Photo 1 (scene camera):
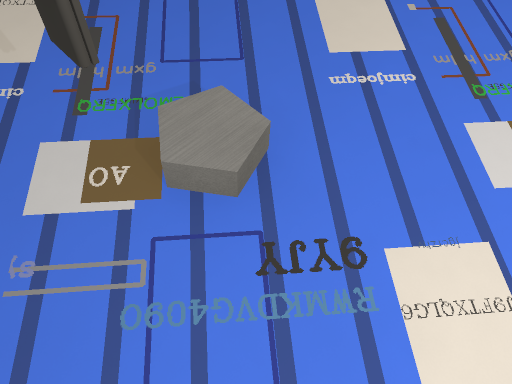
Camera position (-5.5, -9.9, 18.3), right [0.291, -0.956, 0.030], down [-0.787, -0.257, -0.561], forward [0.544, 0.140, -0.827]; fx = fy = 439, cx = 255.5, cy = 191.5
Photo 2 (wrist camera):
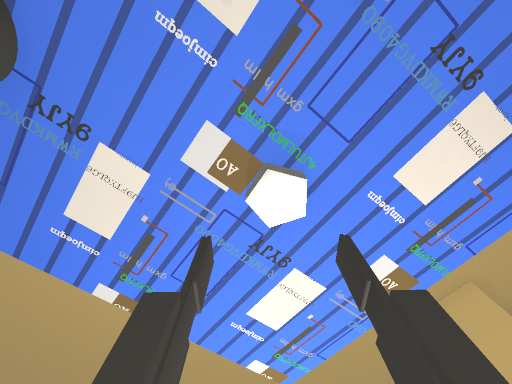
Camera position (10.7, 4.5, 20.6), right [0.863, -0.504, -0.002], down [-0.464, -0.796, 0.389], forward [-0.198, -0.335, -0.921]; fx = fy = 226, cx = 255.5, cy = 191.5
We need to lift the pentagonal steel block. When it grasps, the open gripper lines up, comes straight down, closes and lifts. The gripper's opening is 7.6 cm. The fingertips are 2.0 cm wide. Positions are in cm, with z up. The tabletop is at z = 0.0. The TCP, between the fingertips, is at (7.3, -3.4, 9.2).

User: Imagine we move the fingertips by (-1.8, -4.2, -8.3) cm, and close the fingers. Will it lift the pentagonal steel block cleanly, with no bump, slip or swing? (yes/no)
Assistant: no
